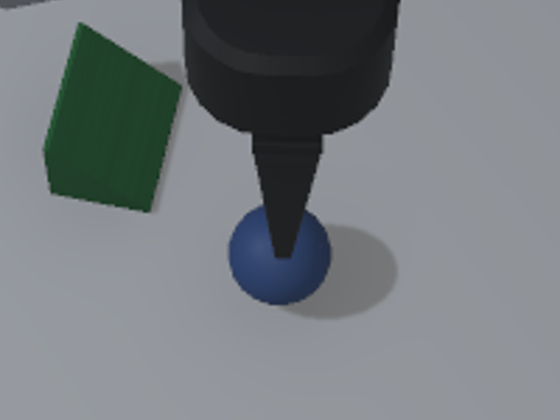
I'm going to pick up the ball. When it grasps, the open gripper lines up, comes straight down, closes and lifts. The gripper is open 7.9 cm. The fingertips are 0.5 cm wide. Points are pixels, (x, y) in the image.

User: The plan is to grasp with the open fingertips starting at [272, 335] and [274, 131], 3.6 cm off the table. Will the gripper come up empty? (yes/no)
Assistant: yes
